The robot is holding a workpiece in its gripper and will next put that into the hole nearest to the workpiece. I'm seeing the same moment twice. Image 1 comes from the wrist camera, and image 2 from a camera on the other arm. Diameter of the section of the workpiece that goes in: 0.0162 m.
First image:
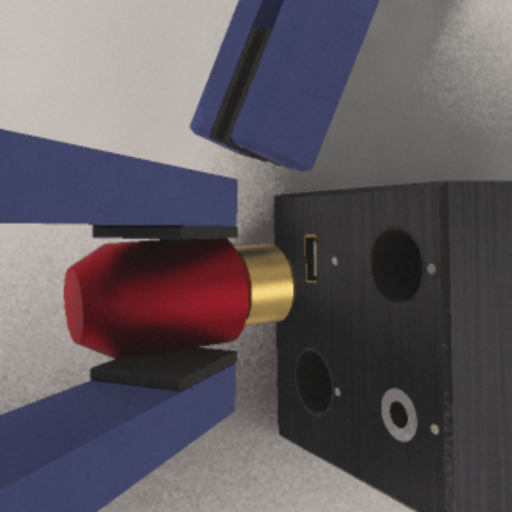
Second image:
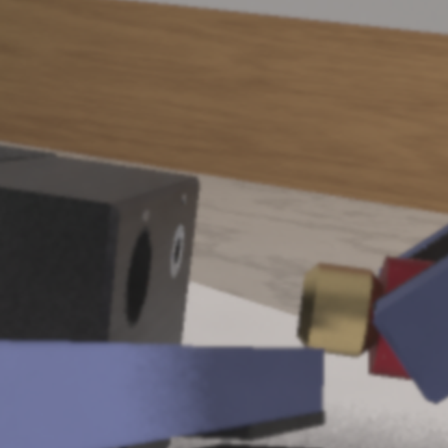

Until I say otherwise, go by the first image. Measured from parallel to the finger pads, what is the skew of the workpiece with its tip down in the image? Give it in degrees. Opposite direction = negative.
-4
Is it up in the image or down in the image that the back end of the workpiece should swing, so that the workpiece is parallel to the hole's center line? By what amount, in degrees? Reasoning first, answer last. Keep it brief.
Tip at (281, 281)
30 mm back along its center line: (146, 296)
If it were straight, that would be at (146, 290)
The difference has a component of 6.5 px down in the image
At about 5.28 px/mm, that's 6.5 / 5.28 = 1.2 mm
Its back end leans asin(1.2 / 30) = 2° that way, so its tip points up in the image
So: 2° up
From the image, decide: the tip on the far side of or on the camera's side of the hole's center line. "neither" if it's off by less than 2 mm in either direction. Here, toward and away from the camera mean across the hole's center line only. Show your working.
The first image: tip at (281, 281), hole at (395, 265)
The second image: tip at (300, 304), hole at (138, 277)
Let g be the gap along the axis, d the offset away from the first image's camera, and s the offset downward in the first image
s ≈ 1.9 mm
In the first image it looks 22.9 mm out along the axis: 0.76 g + 0.65 d - 0.01 s = 22.9
In the second image it looks 0.3 mm across the axis (down is positive): 0.95 d - 0.31 s = 0.3
Solving: g = 29.4 mm, d = 0.9 mm
So: neither
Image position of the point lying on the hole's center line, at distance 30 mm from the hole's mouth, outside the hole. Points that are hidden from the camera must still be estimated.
(280, 272)
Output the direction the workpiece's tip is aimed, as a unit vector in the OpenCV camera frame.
[0.91, -0.06, 0.40]
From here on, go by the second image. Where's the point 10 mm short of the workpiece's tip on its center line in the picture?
(355, 312)
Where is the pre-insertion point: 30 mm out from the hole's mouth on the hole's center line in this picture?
(303, 303)
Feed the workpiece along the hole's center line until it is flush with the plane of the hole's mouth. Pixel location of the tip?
(141, 279)
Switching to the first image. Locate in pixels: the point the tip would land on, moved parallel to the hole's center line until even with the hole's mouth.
(393, 274)
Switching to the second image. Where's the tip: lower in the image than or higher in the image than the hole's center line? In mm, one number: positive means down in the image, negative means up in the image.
0.3
